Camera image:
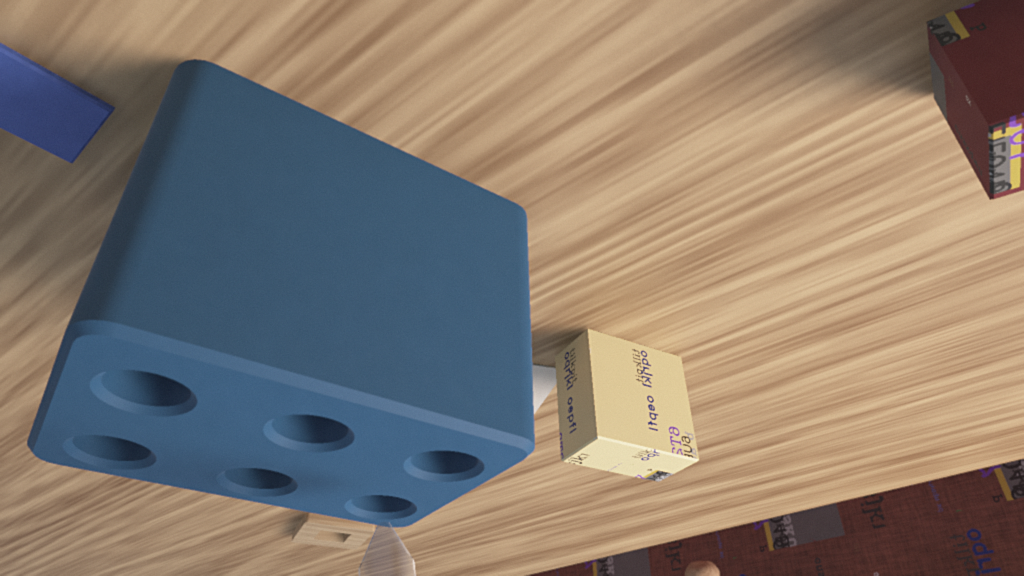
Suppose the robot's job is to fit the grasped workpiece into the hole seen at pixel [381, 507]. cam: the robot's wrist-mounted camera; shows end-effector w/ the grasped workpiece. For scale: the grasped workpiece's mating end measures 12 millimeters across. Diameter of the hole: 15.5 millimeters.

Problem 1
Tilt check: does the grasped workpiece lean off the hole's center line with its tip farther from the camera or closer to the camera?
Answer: farther
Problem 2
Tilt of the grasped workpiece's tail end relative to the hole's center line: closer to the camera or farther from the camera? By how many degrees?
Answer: closer, 19 degrees
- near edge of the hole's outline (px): [382, 497]
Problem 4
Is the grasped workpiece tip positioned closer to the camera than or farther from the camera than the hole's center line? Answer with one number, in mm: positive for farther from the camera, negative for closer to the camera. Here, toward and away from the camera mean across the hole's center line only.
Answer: -17
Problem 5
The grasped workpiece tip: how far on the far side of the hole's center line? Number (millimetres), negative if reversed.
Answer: -17
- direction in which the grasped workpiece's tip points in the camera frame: [-0.20, -0.58, 0.79]
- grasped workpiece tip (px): [383, 525]
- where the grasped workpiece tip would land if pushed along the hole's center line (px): [387, 484]
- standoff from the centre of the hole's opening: 10 mm
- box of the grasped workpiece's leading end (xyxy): [377, 521, 390, 529]
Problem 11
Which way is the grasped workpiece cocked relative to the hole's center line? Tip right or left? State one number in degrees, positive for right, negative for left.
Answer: -8
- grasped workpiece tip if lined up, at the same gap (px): [377, 547]
